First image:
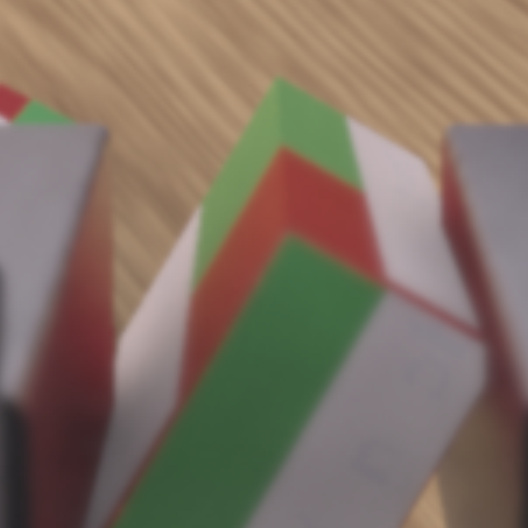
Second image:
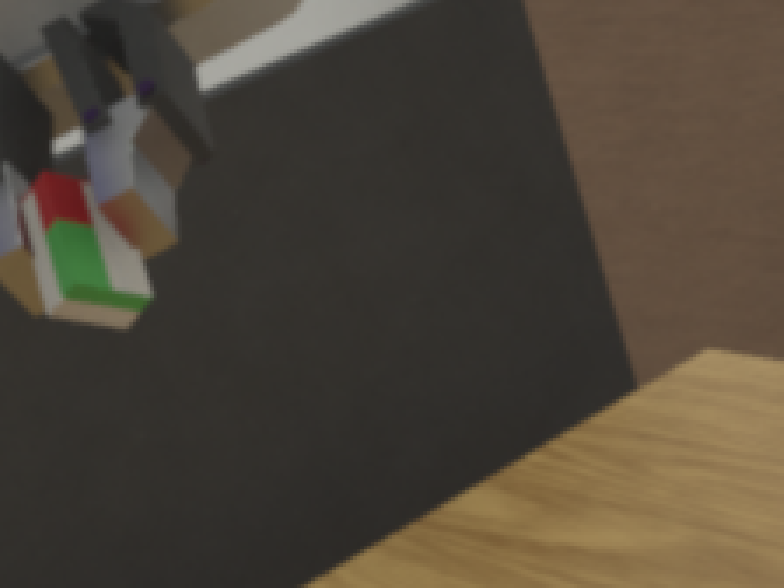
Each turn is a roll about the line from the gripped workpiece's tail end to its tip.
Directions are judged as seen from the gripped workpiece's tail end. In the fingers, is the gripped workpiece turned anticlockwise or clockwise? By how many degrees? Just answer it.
Clockwise, 31°
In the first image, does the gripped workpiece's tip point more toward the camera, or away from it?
Away
